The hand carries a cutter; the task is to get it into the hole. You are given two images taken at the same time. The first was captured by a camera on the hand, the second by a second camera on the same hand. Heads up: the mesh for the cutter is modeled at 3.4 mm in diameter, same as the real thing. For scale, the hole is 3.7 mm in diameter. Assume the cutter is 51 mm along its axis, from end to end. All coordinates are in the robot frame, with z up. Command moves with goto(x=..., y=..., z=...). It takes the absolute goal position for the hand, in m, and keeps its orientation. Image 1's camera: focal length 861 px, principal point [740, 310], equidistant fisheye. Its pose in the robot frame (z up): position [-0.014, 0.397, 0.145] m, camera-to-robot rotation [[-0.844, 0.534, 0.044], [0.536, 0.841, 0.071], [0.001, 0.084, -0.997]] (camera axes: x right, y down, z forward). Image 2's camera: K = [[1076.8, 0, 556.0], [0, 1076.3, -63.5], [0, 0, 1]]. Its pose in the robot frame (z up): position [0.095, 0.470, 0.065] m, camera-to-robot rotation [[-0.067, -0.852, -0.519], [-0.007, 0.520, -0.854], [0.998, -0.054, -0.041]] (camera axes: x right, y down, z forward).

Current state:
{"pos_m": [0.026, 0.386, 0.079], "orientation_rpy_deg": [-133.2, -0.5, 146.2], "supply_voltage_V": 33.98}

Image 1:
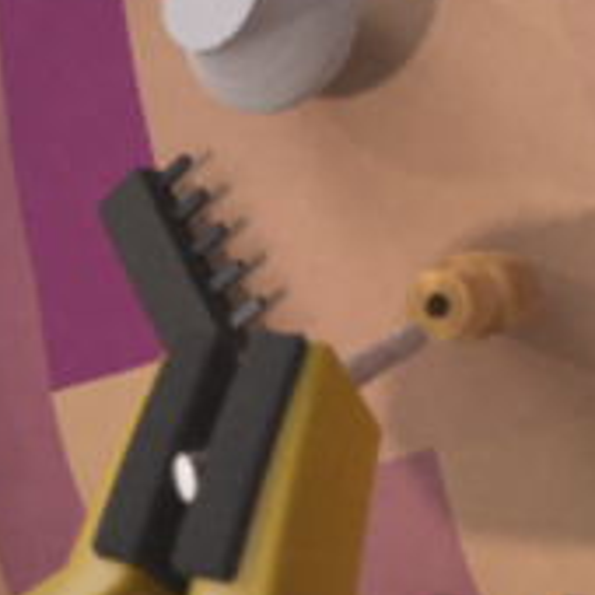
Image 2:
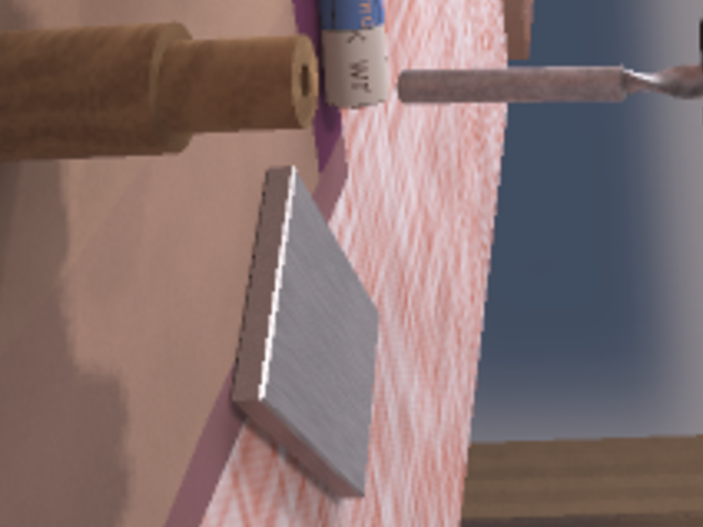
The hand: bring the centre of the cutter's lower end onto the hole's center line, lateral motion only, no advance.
goto(x=0.025, y=0.383, z=0.079)
